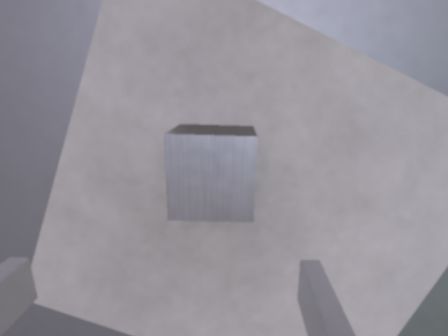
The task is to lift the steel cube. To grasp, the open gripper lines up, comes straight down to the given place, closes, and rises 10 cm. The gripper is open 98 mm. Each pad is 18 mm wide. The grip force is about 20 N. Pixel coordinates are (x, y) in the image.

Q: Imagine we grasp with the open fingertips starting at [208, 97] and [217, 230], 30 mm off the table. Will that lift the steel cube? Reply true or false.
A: true
